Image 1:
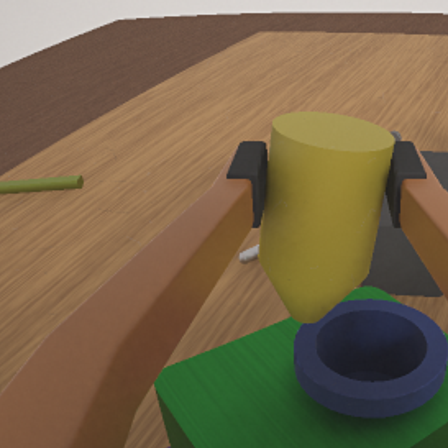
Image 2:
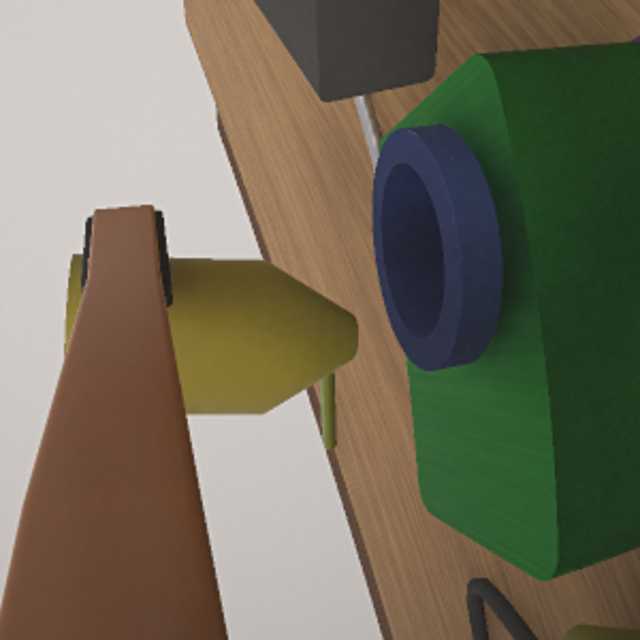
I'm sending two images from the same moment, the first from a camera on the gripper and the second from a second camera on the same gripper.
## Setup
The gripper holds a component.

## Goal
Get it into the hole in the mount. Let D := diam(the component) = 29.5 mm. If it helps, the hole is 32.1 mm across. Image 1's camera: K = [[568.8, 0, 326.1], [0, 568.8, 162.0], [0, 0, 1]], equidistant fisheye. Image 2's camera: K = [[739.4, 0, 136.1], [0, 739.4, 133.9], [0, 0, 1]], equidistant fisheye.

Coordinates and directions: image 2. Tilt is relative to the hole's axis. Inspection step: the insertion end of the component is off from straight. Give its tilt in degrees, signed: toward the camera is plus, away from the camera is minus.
-3°
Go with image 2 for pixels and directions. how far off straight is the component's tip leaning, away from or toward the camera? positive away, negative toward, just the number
+3°
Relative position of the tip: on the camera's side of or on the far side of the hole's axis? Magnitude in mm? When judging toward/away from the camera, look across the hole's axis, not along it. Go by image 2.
Far side, 11.9 mm
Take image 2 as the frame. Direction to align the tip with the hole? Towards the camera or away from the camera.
Towards
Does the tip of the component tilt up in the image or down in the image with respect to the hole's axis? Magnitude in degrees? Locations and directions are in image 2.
Down, 8°
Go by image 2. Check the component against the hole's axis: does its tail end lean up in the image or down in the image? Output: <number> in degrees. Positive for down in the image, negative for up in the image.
-8
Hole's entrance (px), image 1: [371, 343]
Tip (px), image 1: [305, 313]
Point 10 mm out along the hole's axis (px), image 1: [373, 316]
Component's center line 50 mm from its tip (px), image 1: [331, 143]
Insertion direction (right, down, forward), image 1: [0.00, 0.92, 0.38]
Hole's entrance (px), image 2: [409, 250]
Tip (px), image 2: [351, 336]
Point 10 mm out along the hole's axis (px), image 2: [358, 258]
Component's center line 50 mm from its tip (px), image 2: [89, 333]
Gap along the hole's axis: 9.9 mm
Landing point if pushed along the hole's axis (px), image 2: [399, 328]
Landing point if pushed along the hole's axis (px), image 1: [306, 340]
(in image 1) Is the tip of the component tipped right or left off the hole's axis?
Left
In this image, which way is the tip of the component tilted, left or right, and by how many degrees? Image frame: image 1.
Left, 8 degrees
